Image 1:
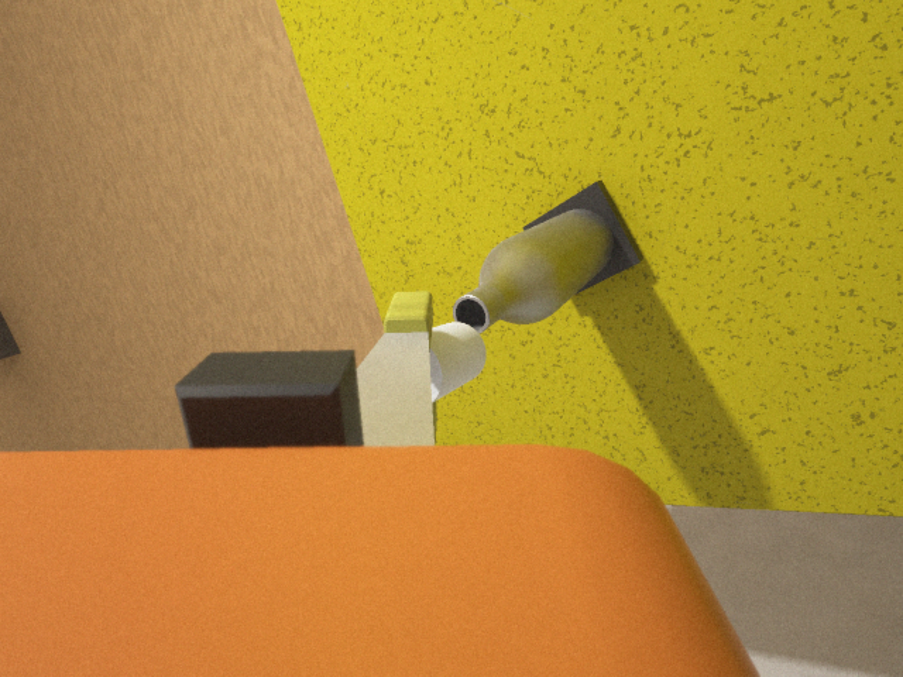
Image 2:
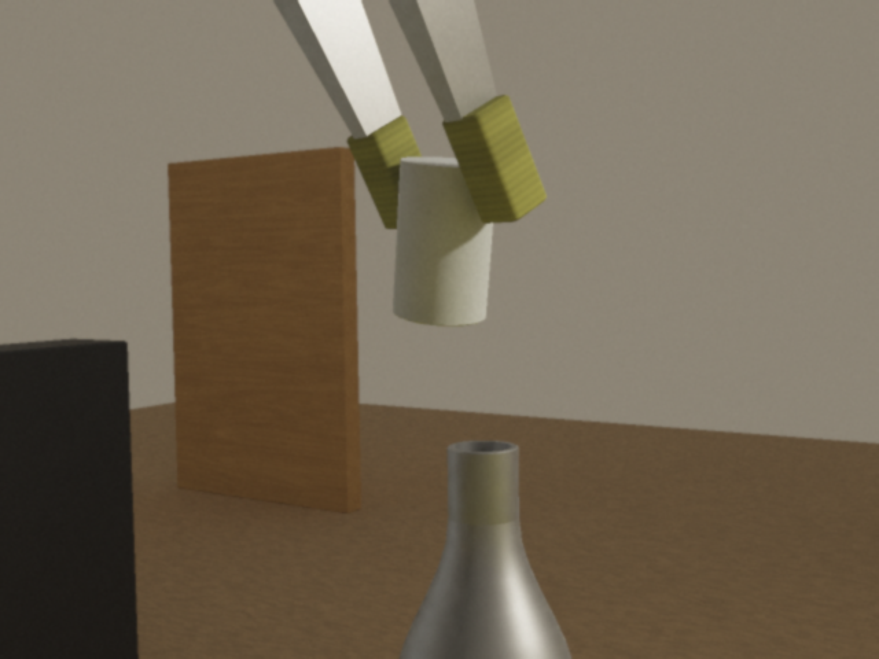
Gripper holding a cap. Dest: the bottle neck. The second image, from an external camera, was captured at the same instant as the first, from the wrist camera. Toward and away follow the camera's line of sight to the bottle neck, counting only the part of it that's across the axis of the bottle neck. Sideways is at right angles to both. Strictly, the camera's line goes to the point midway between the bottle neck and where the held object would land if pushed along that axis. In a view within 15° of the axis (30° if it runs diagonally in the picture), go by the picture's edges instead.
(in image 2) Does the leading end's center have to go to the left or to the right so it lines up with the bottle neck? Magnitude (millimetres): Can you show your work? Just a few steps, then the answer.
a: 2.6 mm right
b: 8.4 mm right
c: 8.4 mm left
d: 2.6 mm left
Leading end at (439, 314), bottle neck at (482, 446)
Gap along the axis ≈ 27.5 mm
Pushed straight on, it lands at (441, 451)
Its miss has a component of 41.6 px to the left
Scale that way ≈ 4.93 px/mm
Offset = 41.6 / 4.93 = 8.4 mm
Answer: b
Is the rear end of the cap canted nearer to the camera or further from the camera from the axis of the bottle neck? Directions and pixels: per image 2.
nearer
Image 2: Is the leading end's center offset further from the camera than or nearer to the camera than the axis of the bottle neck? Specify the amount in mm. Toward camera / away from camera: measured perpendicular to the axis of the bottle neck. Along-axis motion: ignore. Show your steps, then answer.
Image 2: leading end at (439, 314), bottle neck at (482, 446)
Image 1: leading end at (458, 352), bottle neck at (470, 315)
Let g be the gap along the axis, d the offset away from image 2's camera, and s the offset to the right in image 2
s ≈ -8.5 mm
In image 2 it looks 26.1 mm out along the axis: 0.98 g + 0.18 d = 26.1
In image 1 it looks 9.3 mm out along the axis: 0.54 g + 0.82 d + 0.17 s = 9.3
Solving: g = 27.6 mm, d = -5.0 mm
Answer: nearer, 5.0 mm
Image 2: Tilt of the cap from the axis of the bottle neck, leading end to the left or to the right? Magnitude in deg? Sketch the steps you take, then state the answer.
Leading end at (439, 314)
30 mm back along its center line: (448, 162)
If it were straight, that would be at (436, 162)
The difference has a component of 12.5 px to the right
At about 5.15 px/mm, that's 12.5 / 5.15 = 2.4 mm
Its rear end leans asin(2.4 / 30) = 5° that way, so its leading end points to the left
Answer: left, 5°
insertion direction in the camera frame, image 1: [0.48, -0.33, 0.81]
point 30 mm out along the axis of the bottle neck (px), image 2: (480, 300)
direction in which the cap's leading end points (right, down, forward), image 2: [-0.06, 0.97, 0.25]
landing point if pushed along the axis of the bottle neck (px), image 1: (495, 324)
